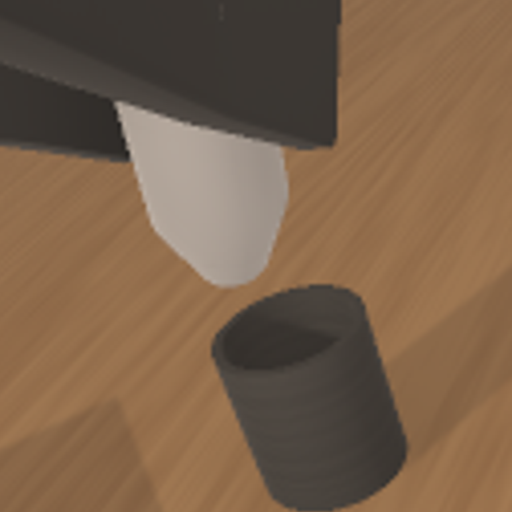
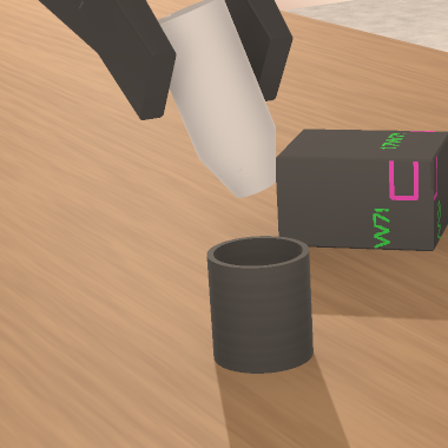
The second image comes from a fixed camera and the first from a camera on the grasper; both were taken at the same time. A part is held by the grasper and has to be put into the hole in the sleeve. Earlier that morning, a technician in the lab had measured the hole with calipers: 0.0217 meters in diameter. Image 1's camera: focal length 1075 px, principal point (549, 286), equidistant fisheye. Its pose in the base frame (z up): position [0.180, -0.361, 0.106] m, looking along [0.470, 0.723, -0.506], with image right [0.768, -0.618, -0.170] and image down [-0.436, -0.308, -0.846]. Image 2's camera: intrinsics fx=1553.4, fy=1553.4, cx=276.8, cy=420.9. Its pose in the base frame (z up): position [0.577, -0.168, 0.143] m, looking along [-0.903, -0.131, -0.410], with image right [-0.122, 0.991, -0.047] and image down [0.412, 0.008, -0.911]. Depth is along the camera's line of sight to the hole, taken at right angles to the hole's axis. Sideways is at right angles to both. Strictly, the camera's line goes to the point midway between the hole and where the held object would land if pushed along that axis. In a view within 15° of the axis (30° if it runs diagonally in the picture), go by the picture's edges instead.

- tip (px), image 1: (233, 260)
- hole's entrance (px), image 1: (287, 328)
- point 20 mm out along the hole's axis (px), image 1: (248, 212)
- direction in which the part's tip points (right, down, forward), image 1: [-0.03, 0.68, 0.73]
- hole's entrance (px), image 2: (257, 251)
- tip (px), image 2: (256, 189)
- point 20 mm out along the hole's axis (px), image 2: (253, 170)
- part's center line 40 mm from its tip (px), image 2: (190, 31)
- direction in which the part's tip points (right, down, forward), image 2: [0.38, 0.87, 0.32]
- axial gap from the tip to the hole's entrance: 14.3 mm
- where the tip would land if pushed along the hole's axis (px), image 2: (259, 245)
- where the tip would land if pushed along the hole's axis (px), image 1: (263, 341)

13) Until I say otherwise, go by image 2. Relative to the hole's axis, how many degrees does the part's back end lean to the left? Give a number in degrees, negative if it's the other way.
19.3

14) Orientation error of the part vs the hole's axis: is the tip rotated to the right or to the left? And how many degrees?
right, 19.3°

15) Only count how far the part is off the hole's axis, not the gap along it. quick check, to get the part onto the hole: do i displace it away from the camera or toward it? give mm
toward the camera, 4.4 mm

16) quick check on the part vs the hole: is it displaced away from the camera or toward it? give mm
away from the camera, 4.4 mm

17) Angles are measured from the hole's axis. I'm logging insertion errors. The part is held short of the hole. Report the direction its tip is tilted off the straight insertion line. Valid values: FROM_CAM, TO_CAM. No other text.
TO_CAM

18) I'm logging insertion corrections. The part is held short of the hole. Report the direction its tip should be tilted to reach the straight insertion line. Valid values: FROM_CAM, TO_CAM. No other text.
FROM_CAM

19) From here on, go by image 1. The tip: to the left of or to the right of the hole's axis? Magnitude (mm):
left, 4.2 mm

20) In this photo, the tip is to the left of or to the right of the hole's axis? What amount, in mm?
left, 4.2 mm

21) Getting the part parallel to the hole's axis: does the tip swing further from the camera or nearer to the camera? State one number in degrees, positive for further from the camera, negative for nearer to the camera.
-19.5

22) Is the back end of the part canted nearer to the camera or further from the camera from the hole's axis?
nearer

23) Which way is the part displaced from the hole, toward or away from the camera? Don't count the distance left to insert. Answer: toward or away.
toward

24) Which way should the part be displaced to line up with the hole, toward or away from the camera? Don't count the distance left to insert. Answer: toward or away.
away
